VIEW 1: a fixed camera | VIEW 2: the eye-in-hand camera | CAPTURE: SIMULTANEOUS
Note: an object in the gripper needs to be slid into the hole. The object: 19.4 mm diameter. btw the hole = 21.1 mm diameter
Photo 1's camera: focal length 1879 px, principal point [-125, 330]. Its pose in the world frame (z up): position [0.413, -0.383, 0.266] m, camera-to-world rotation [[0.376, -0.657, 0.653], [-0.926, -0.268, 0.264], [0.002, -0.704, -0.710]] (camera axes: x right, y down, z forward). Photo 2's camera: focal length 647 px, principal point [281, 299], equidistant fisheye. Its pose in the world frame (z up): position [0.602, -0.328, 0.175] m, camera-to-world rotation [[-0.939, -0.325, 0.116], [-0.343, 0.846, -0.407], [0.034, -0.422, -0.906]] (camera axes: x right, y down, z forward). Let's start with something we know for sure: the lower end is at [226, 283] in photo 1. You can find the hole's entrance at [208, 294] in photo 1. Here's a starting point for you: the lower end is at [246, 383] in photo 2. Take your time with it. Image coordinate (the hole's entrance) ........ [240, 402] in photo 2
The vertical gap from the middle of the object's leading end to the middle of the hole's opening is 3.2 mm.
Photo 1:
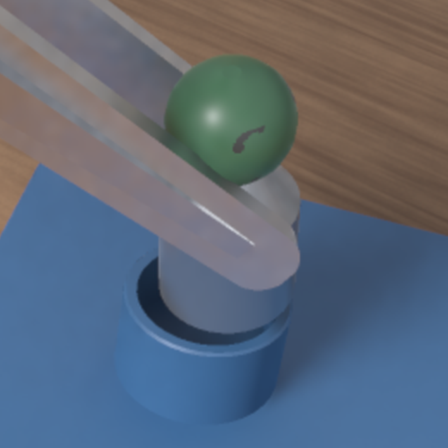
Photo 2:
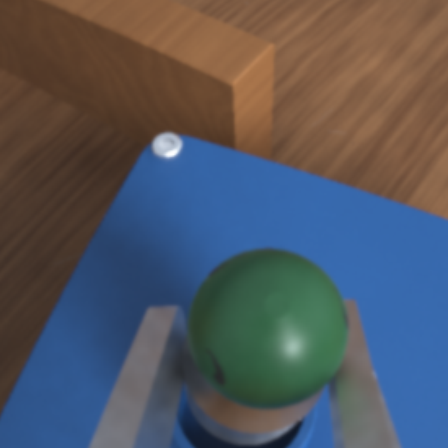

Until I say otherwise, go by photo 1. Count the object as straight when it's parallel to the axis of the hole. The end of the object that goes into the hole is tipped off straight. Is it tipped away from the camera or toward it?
away

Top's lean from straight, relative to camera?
6° toward the camera.

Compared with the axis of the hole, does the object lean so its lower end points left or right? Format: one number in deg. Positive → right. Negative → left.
6
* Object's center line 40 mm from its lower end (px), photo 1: [231, 81]
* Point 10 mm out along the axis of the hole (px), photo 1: [217, 244]
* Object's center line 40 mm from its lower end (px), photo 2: [275, 310]
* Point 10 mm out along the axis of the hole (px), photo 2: [238, 383]
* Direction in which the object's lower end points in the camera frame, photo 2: [-0.12, 0.30, 0.94]
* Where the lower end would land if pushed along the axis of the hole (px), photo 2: [247, 389]
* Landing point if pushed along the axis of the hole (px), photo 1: [223, 299]

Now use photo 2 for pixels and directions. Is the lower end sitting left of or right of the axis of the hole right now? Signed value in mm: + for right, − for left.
1.2

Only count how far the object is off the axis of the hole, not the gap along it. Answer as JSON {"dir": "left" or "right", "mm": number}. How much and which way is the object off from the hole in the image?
{"dir": "right", "mm": 1.2}

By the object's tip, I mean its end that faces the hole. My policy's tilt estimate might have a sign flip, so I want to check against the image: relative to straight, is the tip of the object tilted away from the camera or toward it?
The tip is tilted away from the camera.

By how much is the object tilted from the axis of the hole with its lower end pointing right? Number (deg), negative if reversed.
-4

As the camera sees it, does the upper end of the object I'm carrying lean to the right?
Yes

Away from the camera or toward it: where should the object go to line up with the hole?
Toward it

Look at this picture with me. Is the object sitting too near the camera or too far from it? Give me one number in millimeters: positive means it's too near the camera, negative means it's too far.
-2.0 mm
